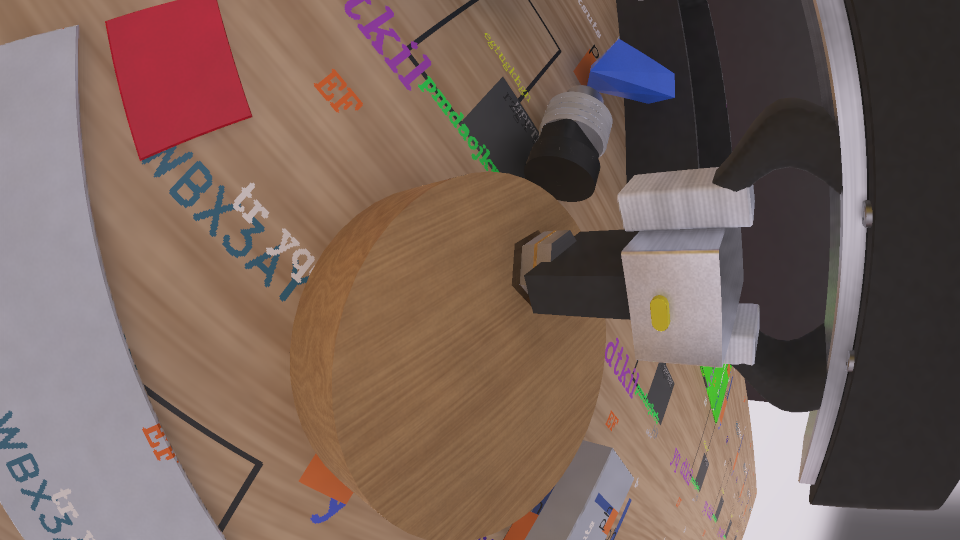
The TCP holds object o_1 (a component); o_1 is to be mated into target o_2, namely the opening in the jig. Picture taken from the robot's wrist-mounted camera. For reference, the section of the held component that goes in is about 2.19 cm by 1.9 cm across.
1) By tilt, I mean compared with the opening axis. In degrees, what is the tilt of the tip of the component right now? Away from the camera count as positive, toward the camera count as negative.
-5°
